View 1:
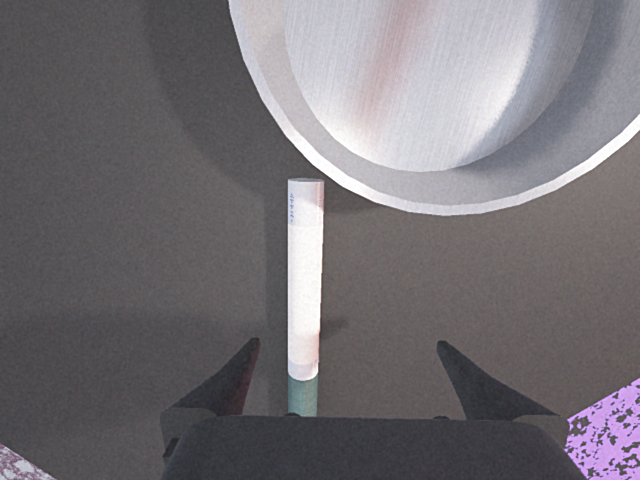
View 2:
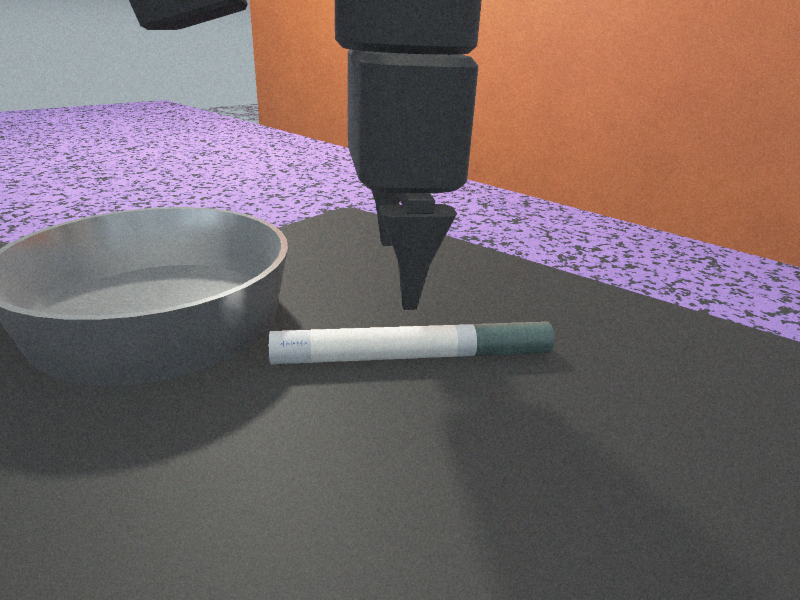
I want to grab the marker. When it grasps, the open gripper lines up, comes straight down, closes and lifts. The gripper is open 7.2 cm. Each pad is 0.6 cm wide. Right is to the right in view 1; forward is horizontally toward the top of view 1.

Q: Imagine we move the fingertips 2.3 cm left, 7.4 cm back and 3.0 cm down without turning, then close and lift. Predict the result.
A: It's held firmly, and lifts cleanly.

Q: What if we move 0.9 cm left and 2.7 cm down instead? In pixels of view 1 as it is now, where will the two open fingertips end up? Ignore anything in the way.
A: [253, 309] and [399, 311]

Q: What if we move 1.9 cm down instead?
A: [268, 318] and [422, 321]

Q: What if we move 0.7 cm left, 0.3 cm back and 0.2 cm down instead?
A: [244, 346] and [416, 349]

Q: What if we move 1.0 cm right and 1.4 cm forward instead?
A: [283, 313] and [466, 316]

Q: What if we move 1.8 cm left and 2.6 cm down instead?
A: [234, 310] and [380, 312]

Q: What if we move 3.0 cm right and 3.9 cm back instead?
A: [332, 418] and [495, 422]
